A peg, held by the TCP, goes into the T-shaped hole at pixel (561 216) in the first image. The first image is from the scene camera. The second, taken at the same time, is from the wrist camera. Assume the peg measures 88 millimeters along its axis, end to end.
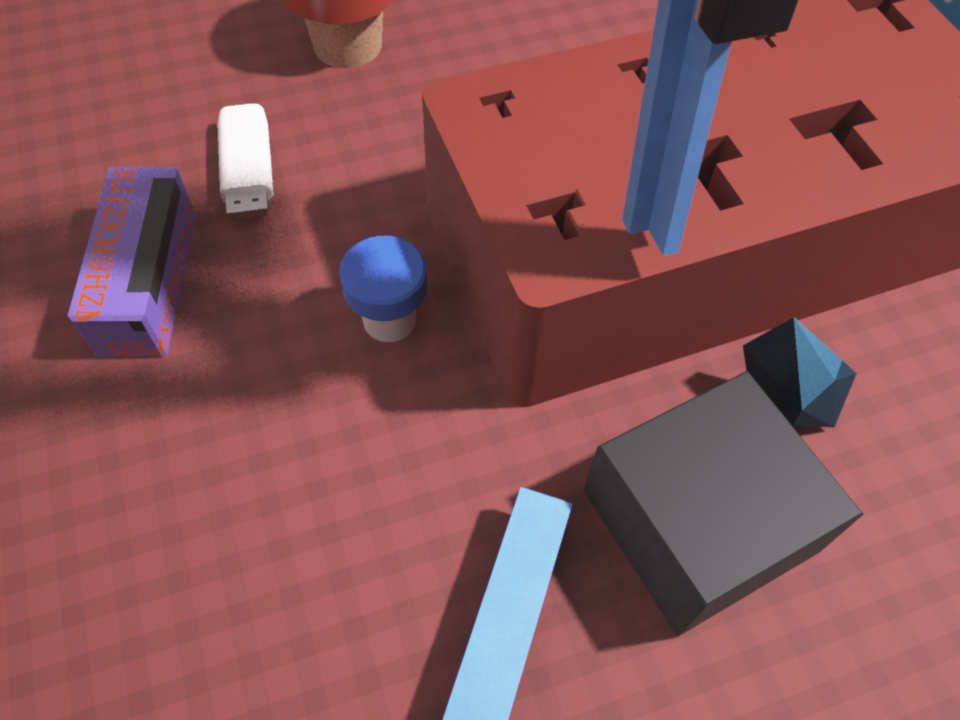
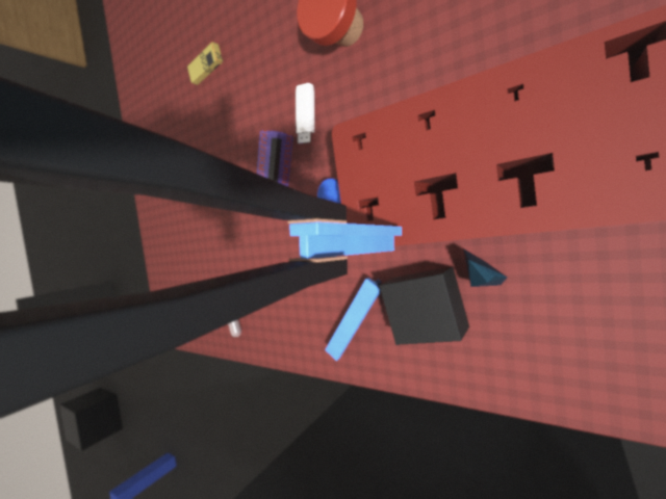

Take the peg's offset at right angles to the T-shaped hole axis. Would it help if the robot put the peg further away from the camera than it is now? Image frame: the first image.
Yes
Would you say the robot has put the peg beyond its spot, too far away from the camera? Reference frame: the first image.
No
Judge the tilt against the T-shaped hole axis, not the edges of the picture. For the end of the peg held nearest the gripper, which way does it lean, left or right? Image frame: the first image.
left
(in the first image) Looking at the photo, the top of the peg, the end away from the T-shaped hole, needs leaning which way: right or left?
right
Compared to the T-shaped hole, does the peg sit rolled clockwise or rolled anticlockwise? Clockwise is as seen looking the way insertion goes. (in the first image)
clockwise
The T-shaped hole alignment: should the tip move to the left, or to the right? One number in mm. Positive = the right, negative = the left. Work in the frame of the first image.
-26.3
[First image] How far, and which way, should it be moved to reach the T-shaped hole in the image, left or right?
26.3 mm left
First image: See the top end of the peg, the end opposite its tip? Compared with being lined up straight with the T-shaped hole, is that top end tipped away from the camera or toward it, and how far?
Away from the camera, 4 degrees.
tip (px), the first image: (659, 235)
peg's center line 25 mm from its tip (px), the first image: (675, 159)
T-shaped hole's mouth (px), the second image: (368, 209)
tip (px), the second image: (391, 239)
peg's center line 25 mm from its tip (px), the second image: (373, 239)
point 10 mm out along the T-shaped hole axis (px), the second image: (362, 210)
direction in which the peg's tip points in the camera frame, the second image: [0.57, -0.02, 0.82]
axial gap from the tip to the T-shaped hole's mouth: 9.1 mm
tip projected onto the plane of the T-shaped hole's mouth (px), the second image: (396, 237)
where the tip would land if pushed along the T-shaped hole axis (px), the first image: (652, 257)
